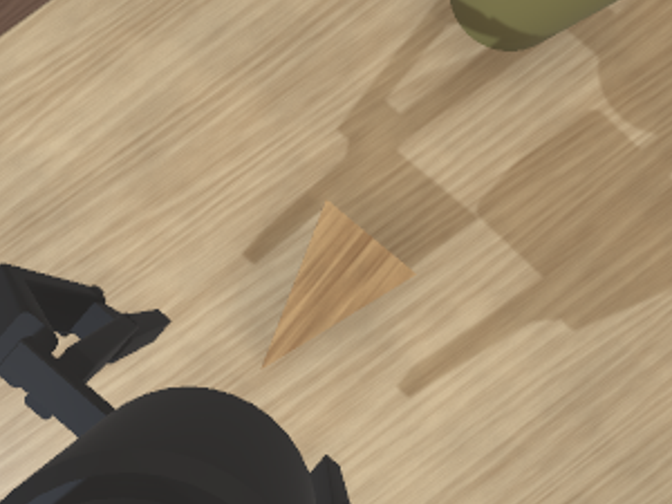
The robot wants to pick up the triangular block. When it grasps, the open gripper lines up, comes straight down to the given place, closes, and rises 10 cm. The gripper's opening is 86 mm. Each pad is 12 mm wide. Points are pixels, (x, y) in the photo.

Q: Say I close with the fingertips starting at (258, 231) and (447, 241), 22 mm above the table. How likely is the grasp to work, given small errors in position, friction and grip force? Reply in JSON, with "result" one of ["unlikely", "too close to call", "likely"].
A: {"result": "too close to call"}
